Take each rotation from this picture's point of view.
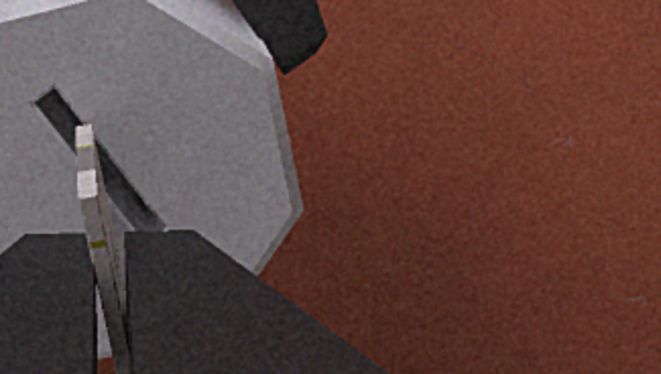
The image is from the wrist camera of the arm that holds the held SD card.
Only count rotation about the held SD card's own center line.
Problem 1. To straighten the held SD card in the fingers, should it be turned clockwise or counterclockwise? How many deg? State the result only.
clockwise, 10°
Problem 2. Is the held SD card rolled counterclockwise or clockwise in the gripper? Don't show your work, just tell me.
counterclockwise
